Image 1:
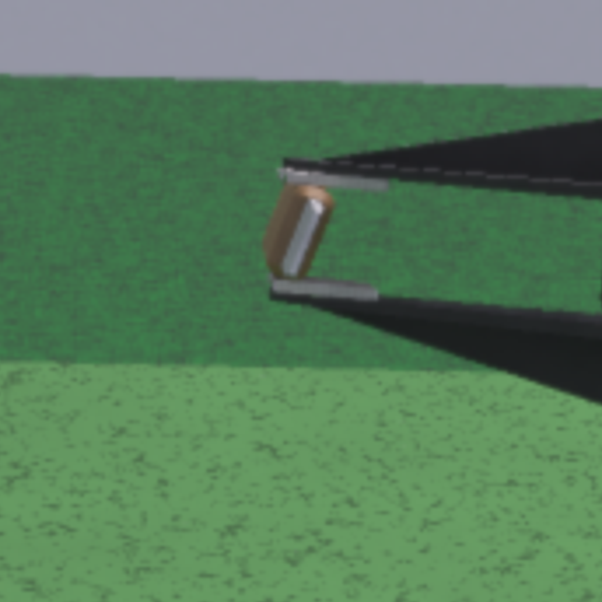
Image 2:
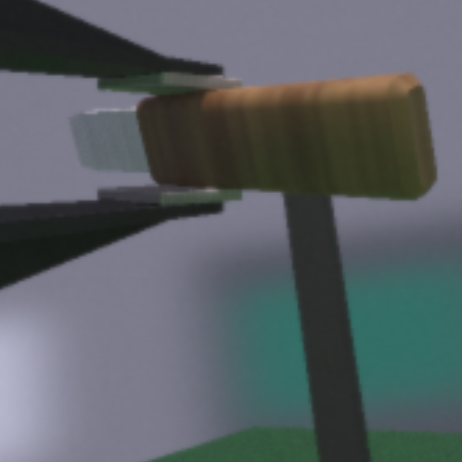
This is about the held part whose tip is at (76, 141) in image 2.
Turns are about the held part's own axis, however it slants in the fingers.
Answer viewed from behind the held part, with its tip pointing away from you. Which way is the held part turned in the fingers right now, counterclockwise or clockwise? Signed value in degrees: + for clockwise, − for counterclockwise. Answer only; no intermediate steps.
-16
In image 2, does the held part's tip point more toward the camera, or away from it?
away
